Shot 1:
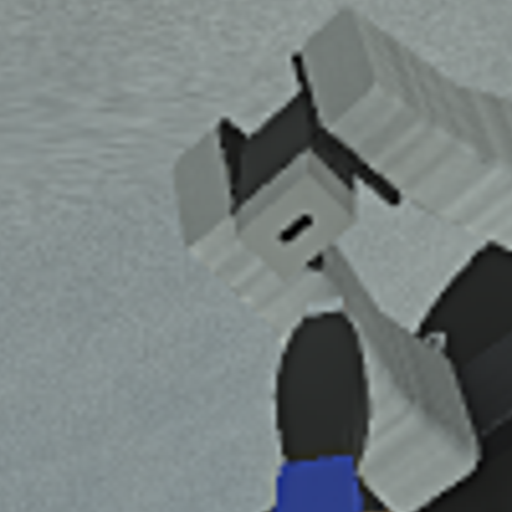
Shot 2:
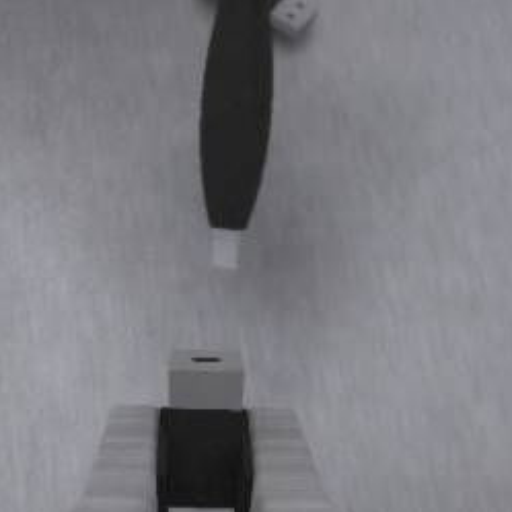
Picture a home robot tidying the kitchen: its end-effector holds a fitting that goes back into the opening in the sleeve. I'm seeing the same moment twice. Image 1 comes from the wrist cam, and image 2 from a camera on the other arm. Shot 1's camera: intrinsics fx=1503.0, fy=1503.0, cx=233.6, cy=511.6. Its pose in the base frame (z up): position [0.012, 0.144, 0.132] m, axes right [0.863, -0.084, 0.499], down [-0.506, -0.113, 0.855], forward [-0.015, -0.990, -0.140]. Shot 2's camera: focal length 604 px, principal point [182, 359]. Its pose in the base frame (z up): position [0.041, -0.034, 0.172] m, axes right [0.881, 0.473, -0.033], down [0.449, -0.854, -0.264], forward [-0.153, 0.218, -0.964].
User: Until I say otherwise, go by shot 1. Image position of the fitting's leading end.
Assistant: [326, 303]

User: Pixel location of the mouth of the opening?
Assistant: [295, 229]

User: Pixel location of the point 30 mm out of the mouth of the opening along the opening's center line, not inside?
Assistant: [292, 384]

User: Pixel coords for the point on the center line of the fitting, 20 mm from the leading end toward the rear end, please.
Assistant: [322, 404]

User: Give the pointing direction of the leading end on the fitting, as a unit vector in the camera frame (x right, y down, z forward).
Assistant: [0.07, -0.57, 0.82]

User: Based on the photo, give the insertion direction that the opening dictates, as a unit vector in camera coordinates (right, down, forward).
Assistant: [0.04, -0.62, 0.78]

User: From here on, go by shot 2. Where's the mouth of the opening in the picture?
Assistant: [206, 359]

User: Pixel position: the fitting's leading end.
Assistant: [225, 266]

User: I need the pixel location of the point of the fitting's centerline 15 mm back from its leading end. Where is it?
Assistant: [233, 147]

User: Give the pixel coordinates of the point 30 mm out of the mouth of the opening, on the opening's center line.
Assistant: [213, 142]

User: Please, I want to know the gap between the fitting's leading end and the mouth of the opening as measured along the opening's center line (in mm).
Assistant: 14.6

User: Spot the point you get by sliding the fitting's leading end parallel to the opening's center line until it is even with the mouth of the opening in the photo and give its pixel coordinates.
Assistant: [220, 367]

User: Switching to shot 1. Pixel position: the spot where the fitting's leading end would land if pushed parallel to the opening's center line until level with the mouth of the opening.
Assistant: [325, 233]

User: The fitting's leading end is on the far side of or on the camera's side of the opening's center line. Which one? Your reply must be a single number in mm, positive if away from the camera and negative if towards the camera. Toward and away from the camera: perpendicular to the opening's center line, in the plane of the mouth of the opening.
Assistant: 0.5

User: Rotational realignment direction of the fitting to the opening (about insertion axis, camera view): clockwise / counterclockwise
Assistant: counterclockwise

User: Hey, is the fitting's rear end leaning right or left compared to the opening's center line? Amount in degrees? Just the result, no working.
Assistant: 1° left

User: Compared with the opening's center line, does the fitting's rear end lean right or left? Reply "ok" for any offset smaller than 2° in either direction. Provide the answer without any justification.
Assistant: ok

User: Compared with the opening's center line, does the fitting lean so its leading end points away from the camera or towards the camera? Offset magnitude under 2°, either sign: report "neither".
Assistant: away

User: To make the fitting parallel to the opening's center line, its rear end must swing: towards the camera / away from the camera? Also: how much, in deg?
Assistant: 4° away

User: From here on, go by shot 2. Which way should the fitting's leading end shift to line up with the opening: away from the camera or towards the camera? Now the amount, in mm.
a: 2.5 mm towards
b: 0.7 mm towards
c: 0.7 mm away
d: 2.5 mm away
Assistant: d
